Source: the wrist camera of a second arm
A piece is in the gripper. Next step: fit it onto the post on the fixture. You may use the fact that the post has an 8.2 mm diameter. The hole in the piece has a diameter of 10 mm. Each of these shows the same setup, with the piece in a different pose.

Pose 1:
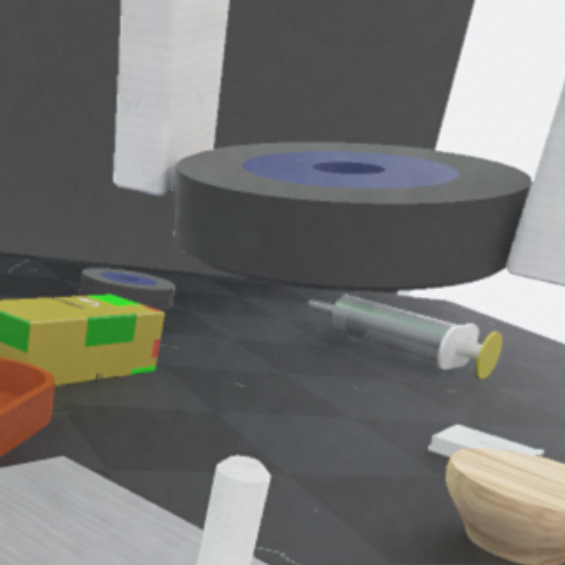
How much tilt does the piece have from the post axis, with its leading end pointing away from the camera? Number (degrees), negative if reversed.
8
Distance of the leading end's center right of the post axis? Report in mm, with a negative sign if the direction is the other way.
6.4
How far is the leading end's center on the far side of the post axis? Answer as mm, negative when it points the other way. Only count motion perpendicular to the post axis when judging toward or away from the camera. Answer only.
7.8
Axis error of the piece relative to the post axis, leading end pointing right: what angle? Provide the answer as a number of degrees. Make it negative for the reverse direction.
7
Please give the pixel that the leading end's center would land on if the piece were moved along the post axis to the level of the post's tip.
[289, 455]

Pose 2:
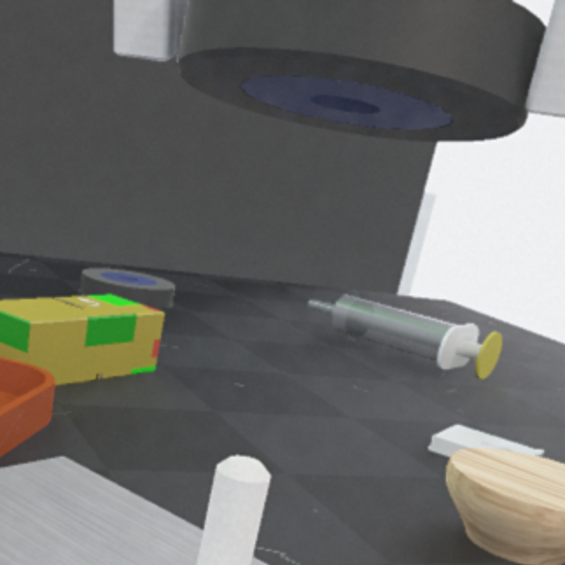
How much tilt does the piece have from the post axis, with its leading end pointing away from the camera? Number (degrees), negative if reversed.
-8
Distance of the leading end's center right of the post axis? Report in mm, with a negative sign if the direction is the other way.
2.8
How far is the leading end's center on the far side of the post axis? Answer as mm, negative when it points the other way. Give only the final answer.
9.0
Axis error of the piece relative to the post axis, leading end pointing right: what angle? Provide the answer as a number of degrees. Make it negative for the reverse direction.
0
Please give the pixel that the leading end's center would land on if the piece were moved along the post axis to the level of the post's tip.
[267, 448]

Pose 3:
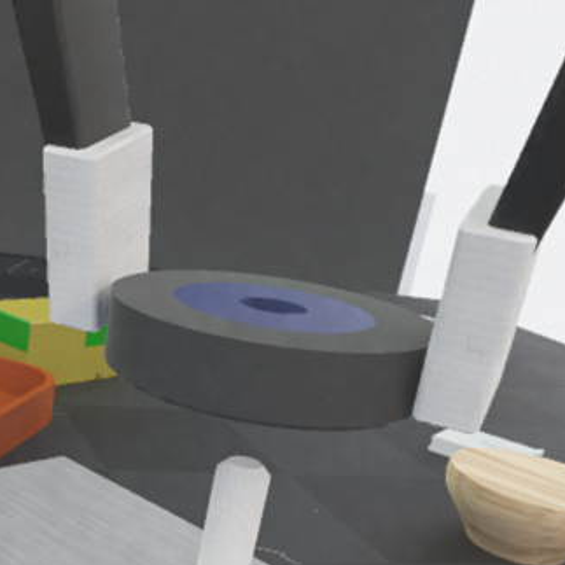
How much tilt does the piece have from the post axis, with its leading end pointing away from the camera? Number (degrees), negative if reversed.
2
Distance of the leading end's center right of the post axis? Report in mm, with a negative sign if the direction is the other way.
-0.4
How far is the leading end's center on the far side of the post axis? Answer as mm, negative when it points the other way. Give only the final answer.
4.1
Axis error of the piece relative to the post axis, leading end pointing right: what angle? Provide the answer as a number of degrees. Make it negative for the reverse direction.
2
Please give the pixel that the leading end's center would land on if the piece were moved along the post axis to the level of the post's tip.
[244, 453]

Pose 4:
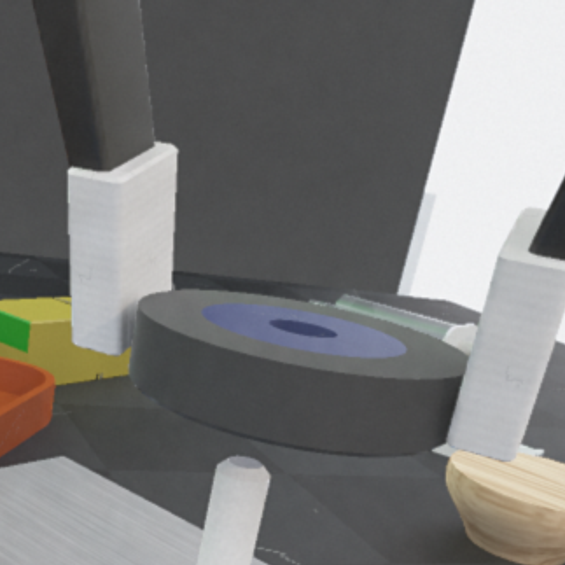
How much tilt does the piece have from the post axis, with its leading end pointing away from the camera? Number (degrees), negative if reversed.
0
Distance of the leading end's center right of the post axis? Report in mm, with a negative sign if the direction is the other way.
4.0
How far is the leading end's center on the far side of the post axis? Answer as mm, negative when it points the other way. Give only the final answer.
1.1
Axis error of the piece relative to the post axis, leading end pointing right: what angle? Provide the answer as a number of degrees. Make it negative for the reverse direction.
0
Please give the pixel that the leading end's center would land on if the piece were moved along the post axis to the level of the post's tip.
[271, 465]

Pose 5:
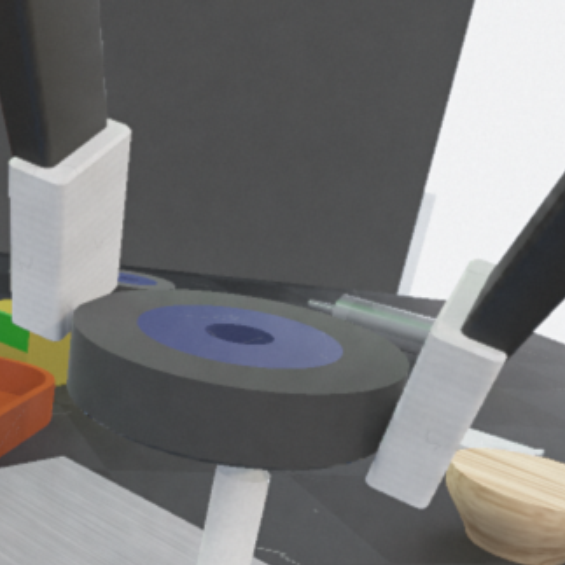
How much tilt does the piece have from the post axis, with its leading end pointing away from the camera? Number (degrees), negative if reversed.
4
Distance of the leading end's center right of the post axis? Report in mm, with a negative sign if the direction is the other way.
-4.4
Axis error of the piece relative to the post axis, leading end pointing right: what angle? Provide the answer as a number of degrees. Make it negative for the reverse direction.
1
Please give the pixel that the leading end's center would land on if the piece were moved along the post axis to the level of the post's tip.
[216, 458]

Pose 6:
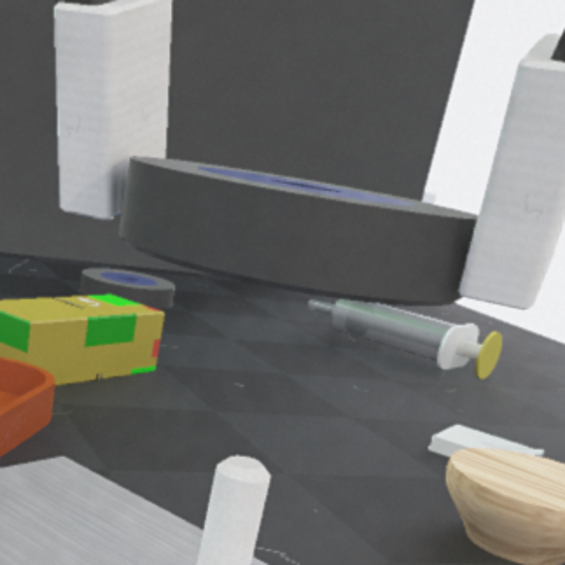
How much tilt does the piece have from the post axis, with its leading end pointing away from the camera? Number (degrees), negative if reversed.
0
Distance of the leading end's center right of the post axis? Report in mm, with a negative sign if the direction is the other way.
0.0
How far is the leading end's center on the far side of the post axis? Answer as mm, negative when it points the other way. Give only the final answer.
0.0
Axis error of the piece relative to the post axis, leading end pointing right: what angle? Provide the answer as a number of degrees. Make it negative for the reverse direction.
0
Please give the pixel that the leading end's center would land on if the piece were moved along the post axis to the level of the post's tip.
[245, 462]

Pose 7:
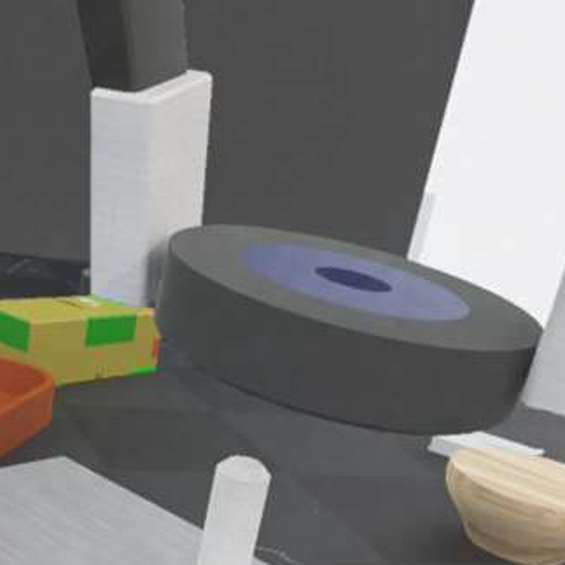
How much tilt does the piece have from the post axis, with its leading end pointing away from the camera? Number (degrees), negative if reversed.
5
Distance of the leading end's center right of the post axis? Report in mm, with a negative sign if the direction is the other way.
8.1
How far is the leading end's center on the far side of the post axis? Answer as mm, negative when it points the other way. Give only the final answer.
-9.2
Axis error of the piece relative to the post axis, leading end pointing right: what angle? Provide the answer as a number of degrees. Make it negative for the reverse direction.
-3
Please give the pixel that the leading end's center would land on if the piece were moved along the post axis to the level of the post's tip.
[295, 495]

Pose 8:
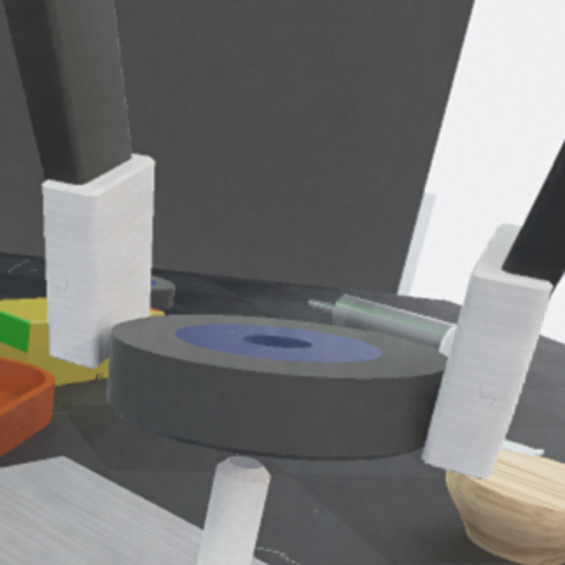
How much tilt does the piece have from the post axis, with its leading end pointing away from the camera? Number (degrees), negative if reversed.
-2
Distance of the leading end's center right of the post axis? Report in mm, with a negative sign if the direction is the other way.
1.7
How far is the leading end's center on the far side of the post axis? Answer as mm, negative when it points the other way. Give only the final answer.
-0.8
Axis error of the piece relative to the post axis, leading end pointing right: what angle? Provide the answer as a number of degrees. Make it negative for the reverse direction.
5
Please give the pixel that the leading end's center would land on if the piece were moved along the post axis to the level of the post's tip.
[256, 466]
